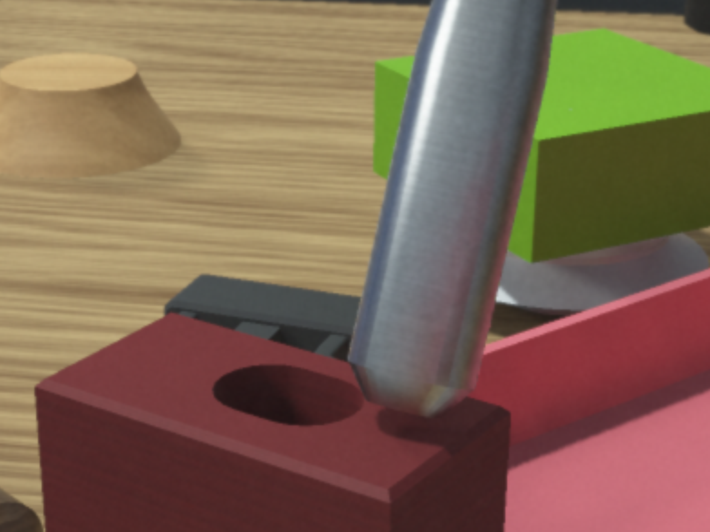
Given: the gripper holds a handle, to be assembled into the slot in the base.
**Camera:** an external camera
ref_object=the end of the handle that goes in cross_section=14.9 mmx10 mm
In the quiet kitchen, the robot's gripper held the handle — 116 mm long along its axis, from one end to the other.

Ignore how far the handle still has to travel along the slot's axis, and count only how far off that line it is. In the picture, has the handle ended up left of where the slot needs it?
No

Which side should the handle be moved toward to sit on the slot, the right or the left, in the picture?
left

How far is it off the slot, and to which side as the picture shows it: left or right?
13.4 mm to the right

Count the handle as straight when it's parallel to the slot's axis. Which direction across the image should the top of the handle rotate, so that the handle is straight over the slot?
Left

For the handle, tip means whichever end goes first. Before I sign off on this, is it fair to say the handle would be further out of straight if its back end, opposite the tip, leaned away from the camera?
Yes

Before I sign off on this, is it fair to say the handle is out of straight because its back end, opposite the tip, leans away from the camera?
Yes

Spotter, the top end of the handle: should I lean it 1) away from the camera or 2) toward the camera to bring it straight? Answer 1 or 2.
2

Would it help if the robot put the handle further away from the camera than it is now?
Yes

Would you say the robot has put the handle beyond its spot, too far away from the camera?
No
